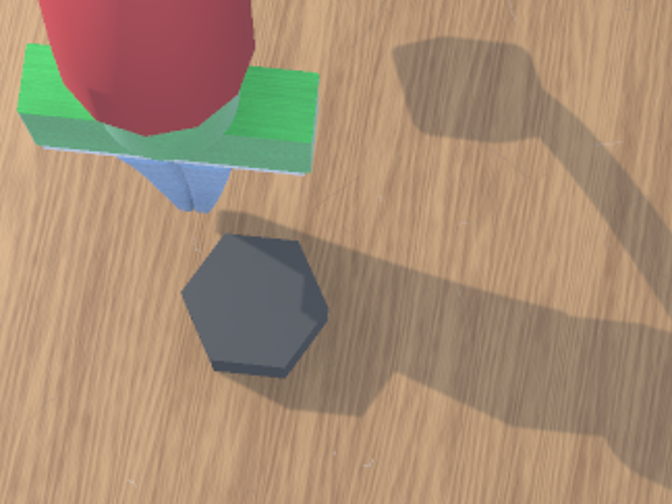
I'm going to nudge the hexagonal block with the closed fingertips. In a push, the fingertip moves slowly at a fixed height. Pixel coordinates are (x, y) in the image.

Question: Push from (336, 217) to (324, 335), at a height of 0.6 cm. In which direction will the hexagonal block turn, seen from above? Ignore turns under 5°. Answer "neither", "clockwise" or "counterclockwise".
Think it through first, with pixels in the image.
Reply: In the image, it goes mostly down.
The center of mass is at (255, 306). Projected to the push's height, it's at (256, 311).
The push's line passes right of the center of mass.
Pushing down, right of the center of mass, turns it clockwise.
Answer: clockwise
